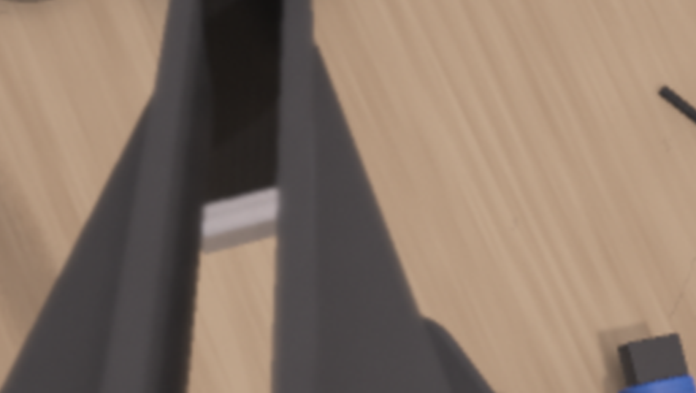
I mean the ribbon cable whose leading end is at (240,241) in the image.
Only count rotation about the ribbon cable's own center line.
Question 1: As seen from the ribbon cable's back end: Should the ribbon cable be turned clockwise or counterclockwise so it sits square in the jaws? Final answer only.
clockwise
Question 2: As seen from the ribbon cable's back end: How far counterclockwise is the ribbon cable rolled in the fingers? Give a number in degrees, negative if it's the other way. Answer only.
18
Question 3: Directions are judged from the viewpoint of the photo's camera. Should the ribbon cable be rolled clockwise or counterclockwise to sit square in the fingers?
clockwise
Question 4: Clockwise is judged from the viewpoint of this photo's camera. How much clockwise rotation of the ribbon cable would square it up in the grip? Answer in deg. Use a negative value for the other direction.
18
